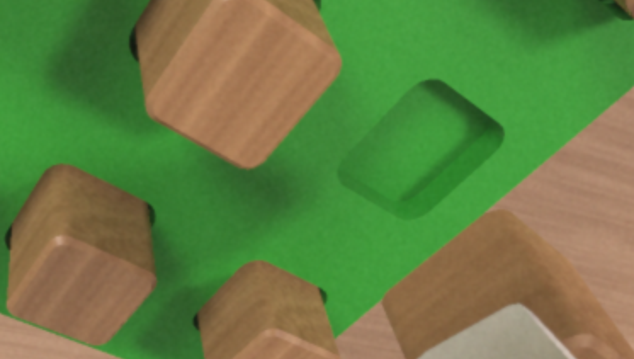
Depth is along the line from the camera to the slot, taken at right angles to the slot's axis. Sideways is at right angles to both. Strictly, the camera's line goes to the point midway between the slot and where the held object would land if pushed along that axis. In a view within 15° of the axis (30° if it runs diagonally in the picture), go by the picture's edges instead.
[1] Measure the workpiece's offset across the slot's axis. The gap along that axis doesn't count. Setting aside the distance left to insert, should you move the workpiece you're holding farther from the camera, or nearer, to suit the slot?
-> Farther

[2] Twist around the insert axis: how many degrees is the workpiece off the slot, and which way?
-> 4°, clockwise

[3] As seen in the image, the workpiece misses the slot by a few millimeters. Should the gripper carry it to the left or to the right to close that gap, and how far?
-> To the right, 1 mm

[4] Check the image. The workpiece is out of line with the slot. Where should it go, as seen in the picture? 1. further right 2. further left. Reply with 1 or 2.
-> 1

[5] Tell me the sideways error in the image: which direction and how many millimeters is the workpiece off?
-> Left, 1 mm
